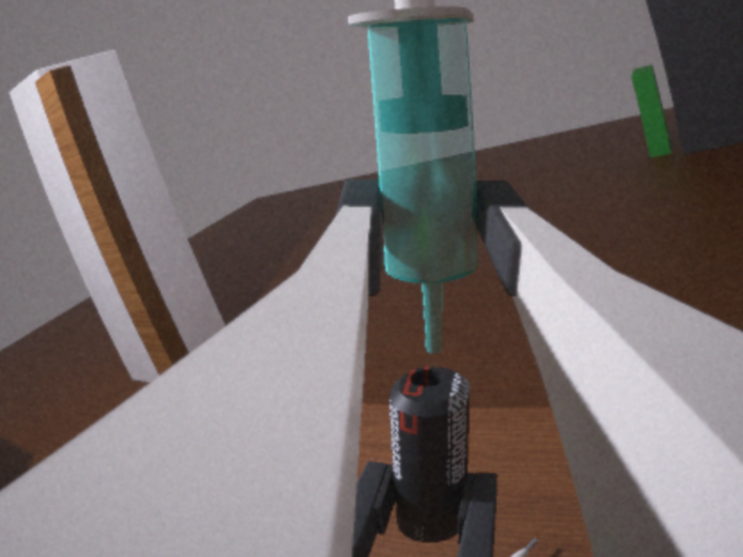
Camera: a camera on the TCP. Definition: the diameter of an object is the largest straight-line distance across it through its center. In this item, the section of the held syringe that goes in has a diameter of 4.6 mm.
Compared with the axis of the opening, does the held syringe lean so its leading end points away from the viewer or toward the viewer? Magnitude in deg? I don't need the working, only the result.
0.2 degrees toward
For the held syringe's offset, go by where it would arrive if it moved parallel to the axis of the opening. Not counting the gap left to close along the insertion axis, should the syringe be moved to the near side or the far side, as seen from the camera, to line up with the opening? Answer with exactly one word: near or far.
near
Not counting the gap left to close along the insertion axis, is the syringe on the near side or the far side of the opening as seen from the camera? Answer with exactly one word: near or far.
far
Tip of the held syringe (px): (434, 349)
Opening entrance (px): (426, 378)
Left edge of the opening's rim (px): (409, 378)
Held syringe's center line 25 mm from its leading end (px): (431, 249)
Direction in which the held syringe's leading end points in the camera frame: [0.09, 0.98, 0.19]
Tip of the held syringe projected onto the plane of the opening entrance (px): (434, 370)
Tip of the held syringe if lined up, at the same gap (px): (425, 356)
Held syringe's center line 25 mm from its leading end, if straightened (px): (430, 249)
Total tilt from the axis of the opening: 0.2 degrees
